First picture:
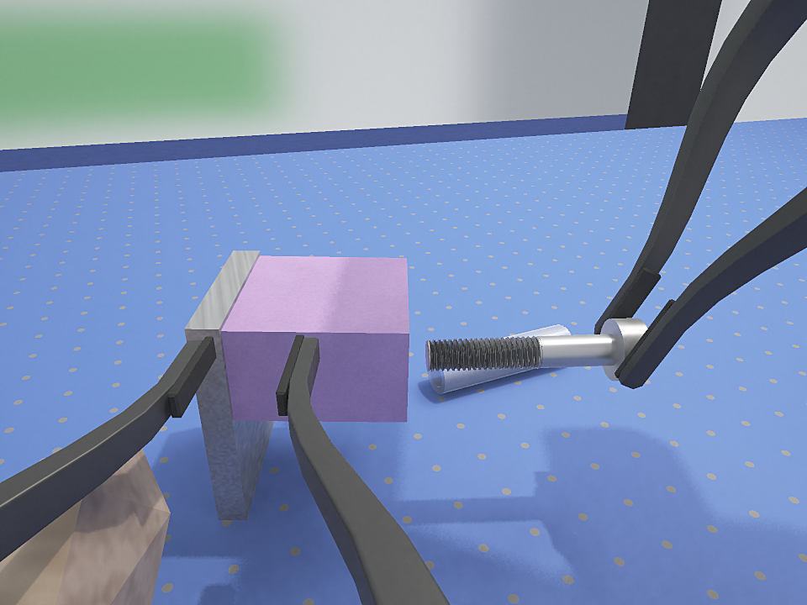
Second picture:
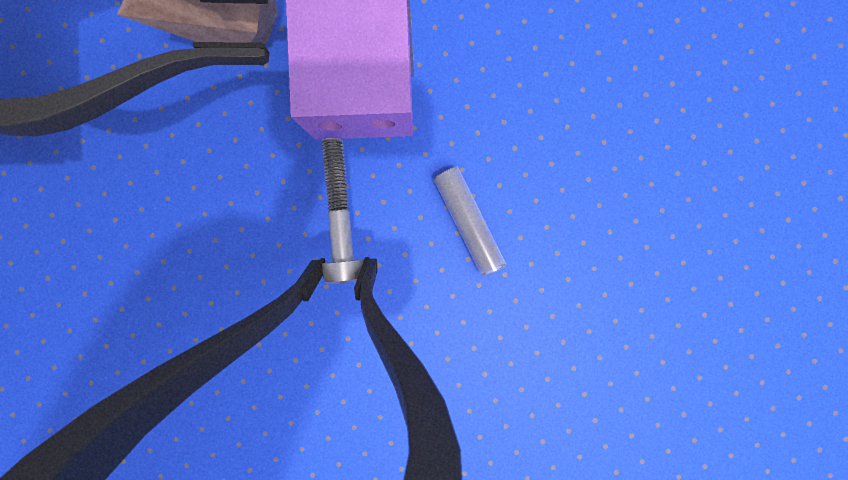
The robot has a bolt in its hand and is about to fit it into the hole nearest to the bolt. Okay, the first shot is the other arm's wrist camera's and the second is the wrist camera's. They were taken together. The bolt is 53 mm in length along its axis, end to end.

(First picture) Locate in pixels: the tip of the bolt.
[426, 355]
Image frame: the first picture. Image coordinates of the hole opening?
[407, 346]
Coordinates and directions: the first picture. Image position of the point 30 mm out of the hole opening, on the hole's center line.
[533, 347]
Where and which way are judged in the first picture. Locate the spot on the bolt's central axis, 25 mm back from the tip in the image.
[529, 352]
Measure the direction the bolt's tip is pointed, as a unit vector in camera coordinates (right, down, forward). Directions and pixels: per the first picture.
[-1.00, 0.03, -0.06]
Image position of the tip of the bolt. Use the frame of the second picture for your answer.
[332, 141]
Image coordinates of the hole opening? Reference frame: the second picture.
[330, 126]
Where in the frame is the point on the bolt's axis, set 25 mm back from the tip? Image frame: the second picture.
[338, 207]
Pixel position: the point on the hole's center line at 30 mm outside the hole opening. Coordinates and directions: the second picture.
[333, 207]
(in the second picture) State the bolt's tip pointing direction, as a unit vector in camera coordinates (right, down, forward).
[-0.09, -1.00, 0.01]
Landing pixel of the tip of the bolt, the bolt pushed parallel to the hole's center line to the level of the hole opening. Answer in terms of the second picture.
[331, 128]
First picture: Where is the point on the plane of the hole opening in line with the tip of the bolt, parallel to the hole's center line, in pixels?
[407, 355]
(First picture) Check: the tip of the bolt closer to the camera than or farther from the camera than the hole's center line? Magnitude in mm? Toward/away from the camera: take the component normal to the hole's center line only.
1.3 mm farther
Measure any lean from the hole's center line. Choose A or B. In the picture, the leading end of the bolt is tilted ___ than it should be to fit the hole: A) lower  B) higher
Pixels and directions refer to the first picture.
A
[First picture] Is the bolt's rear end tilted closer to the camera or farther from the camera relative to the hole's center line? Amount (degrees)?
2 deg farther
